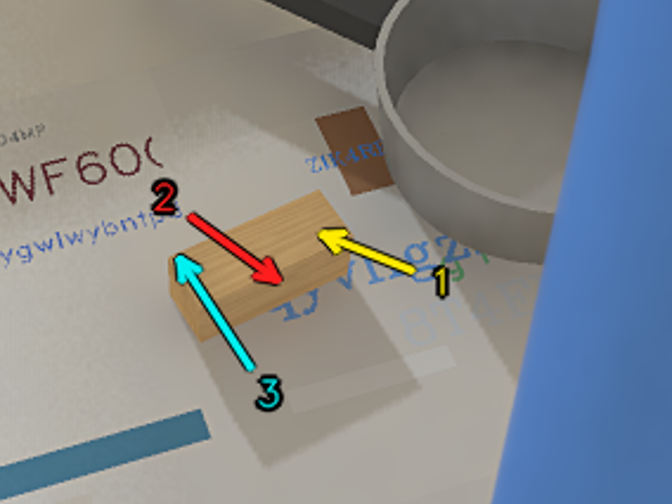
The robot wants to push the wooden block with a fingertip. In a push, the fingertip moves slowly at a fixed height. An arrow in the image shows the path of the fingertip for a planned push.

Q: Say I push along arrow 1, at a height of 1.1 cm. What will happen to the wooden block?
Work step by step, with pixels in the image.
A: The push goes from (411, 270) to (323, 234).
In the image, it goes mostly left.
The center of mass is at (260, 265).
The push's line passes above the center of mass.
Pushing left, above the center of mass, turns it counterclockwise.
Answer: It slides, and turns counterclockwise by about 20° (seen from above).
